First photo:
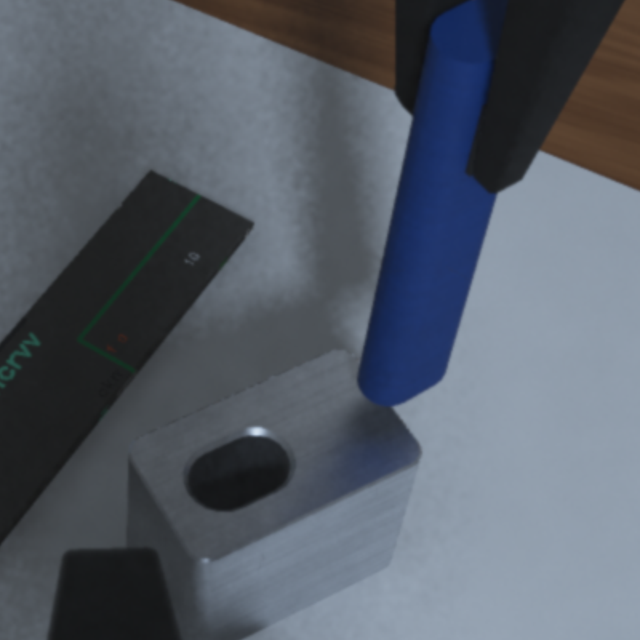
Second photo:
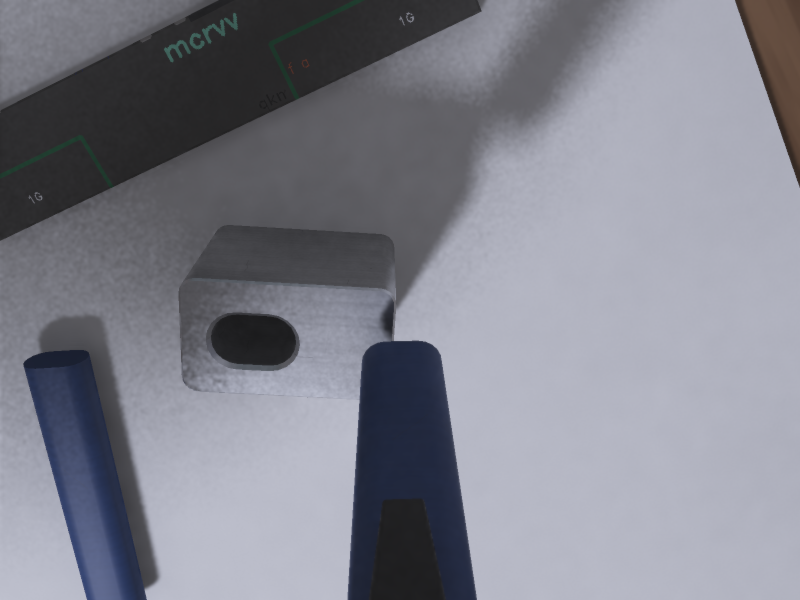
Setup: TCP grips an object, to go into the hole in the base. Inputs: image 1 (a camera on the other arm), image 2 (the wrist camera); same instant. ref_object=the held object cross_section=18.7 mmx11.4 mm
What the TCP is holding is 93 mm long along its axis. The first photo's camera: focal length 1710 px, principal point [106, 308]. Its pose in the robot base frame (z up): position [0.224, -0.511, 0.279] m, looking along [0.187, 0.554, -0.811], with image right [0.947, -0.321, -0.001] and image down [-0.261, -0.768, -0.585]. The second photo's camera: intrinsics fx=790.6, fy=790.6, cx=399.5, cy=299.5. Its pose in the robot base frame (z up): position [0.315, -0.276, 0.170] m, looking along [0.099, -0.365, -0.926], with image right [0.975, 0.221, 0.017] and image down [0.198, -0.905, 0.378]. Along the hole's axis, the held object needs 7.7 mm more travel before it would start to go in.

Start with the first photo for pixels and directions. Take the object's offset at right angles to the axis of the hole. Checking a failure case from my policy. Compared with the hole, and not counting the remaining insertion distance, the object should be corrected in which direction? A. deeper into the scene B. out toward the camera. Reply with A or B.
B
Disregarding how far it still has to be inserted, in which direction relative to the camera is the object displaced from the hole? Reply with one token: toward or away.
away
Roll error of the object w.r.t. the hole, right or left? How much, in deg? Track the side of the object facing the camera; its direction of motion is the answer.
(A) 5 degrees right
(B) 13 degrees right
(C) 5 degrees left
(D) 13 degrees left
A
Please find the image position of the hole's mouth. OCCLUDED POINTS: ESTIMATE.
[239, 469]
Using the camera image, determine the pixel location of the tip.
[401, 372]
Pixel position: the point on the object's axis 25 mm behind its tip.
[421, 296]
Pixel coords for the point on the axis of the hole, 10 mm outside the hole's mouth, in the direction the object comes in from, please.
[242, 441]
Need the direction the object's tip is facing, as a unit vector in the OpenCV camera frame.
[0.00, 0.58, 0.81]
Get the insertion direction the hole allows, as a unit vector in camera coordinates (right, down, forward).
[0.00, 0.58, 0.81]
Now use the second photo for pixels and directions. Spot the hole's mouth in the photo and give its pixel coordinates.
[252, 342]
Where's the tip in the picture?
[401, 363]
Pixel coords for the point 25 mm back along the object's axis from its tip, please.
[404, 418]
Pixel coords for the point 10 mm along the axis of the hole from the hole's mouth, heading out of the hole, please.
[246, 360]
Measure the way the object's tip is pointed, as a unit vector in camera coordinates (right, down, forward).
[-0.02, -0.38, 0.93]
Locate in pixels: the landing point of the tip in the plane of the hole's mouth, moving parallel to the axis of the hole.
[401, 348]
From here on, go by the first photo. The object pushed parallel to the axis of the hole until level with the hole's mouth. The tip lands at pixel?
[396, 394]
